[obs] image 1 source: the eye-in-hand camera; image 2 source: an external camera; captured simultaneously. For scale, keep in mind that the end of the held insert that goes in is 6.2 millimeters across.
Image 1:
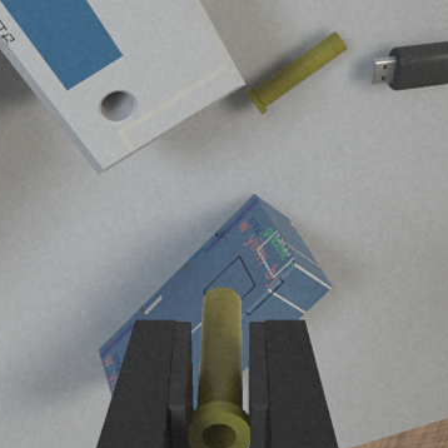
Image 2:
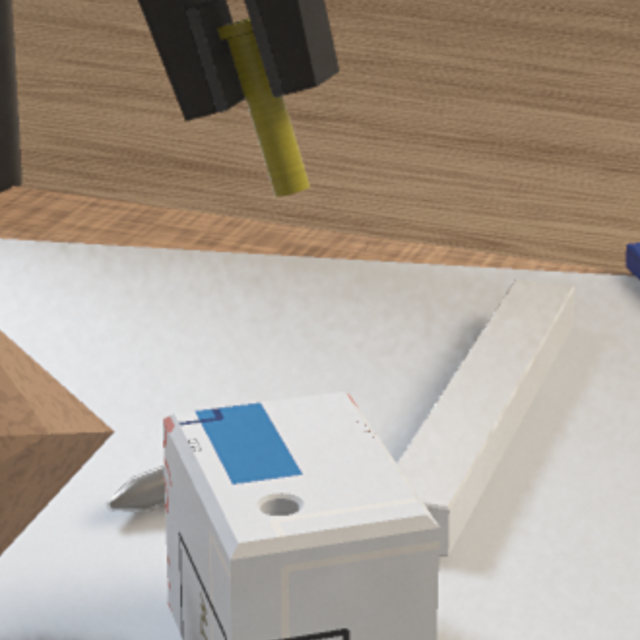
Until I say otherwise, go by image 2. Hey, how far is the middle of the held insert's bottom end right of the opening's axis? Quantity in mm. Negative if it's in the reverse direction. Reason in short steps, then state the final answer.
Tip at [292, 191], opening at [280, 504]
Gap along the axis ≈ 62.0 mm
Pushed straight in, it lands at [293, 512]
Its miss has a component of 13.6 px right
Scale that way ≈ 5.53 px/mm
Offset = 13.6 / 5.53 = 2.5 mm
So: 2.5
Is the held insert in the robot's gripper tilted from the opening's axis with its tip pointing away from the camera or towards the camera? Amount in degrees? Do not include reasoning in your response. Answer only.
Towards, 13°
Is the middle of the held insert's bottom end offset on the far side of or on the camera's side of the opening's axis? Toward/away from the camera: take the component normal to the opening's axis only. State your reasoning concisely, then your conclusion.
Image 2: tip at [292, 191], opening at [280, 504]
Image 1: tip at [221, 303], opening at [118, 108]
Let g be the gap along the axis, d the offset away from image 2's camera, and s the offset to the right in image 2
s ≈ 2.5 mm
In image 2 it looks 52.9 mm out along the axis: 0.88 g + 0.48 d = 52.9
In image 1 it looks 34.7 mm out along the axis: 0.52 g - 0.85 d + 0.08 s = 34.7
Solving: g = 61.7 mm, d = -2.9 mm
So: Camera's side
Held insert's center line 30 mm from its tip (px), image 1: [219, 436]
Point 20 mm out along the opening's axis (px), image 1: [140, 157]
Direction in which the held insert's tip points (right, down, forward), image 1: [0.00, -0.48, 0.88]
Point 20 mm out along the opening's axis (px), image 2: [279, 406]
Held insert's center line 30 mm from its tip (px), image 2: [241, 21]
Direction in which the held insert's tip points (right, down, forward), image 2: [0.27, 0.95, 0.19]
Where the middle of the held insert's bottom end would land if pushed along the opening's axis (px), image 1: [132, 115]
